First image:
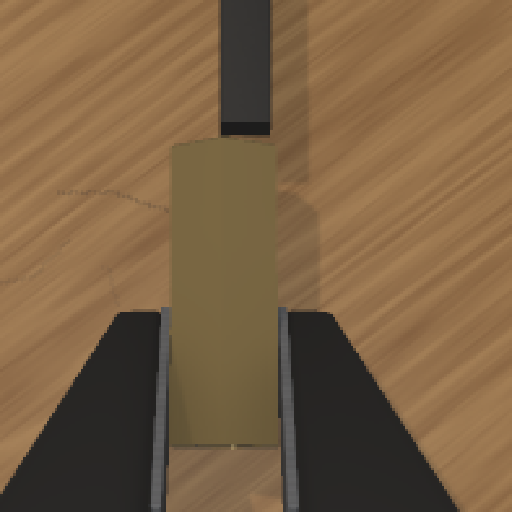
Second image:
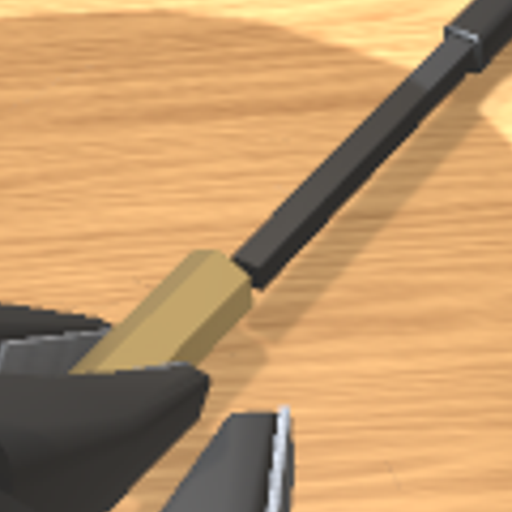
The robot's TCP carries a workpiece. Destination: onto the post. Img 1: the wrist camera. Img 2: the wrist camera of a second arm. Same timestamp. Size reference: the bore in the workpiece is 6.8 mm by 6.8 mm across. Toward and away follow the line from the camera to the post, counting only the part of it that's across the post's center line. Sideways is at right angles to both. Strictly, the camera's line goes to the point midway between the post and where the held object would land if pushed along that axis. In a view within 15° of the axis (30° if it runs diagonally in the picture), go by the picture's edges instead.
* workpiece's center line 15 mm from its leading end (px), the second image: [171, 330]
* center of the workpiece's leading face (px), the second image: [224, 276]
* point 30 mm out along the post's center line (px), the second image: [139, 384]
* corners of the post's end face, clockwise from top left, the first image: [219, 121], [272, 121], [270, 136], [219, 136]
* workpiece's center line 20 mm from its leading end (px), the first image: [224, 313]
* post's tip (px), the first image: [245, 129]
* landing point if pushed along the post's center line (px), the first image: [224, 128]
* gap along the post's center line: 3.1 mm
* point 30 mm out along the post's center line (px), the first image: [245, 371]
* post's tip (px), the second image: [246, 273]
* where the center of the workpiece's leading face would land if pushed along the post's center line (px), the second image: [234, 266]
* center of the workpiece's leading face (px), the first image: [224, 152]

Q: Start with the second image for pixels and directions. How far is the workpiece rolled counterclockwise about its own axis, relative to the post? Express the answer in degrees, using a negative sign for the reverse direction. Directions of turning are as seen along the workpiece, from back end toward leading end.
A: -28
